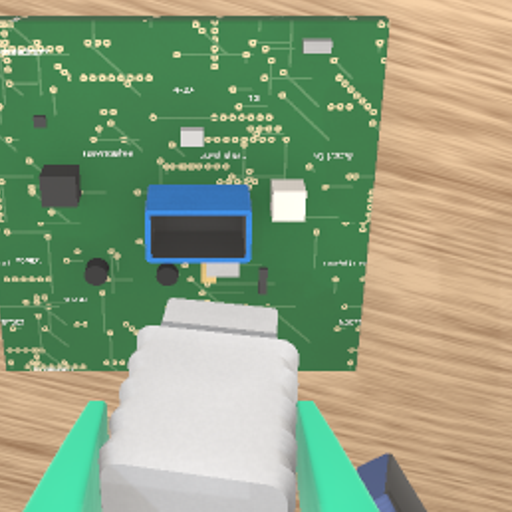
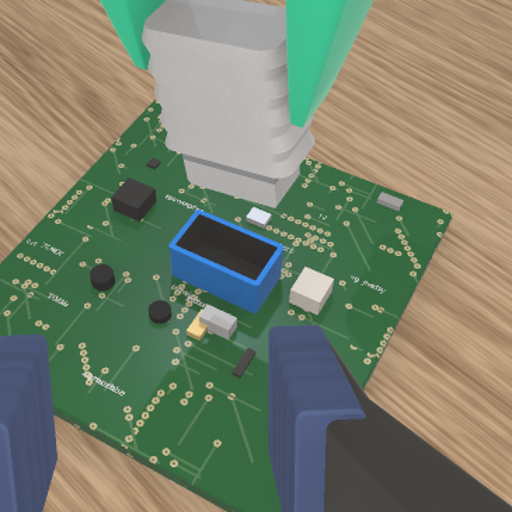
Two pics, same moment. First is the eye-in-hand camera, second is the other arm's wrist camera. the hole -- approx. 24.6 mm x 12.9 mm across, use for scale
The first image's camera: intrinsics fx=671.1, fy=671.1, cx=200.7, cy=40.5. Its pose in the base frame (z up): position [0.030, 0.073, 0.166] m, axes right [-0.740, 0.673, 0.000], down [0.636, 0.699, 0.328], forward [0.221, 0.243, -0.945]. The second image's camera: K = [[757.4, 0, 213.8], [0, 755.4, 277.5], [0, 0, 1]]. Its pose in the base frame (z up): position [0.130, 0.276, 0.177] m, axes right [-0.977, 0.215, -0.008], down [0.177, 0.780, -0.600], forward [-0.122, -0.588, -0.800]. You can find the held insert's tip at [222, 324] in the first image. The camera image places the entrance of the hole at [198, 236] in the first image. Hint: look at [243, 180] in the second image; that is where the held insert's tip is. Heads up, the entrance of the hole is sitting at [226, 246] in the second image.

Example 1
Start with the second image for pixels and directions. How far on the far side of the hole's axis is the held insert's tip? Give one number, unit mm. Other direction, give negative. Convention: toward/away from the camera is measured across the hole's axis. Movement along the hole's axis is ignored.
-4

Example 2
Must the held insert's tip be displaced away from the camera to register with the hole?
yes

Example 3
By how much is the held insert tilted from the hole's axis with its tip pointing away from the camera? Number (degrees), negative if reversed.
-4.6

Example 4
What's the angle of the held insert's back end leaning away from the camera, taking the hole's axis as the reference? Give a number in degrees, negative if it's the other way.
4.6

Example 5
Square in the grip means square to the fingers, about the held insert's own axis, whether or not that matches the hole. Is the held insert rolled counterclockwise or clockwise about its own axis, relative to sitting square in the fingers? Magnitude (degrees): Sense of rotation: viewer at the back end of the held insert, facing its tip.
clockwise, 0.1 degrees

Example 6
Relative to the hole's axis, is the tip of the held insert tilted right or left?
right

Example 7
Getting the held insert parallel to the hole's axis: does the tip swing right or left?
left

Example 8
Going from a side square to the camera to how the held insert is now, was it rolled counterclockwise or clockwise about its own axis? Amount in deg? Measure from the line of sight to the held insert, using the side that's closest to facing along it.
clockwise, 33.8 degrees

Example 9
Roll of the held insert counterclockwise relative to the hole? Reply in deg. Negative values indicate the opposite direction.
0.0
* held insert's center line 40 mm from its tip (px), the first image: [193, 499]
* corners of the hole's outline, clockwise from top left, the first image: [150, 215], [246, 215], [245, 257], [151, 257]
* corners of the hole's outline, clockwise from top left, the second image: [199, 213], [278, 247], [255, 280], [175, 244]
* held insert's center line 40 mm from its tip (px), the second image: [223, 27]
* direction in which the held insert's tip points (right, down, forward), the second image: [0.13, 0.66, 0.74]
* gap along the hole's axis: 29 mm
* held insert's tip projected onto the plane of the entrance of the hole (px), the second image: [241, 257]
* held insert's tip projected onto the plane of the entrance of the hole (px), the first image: [219, 242]
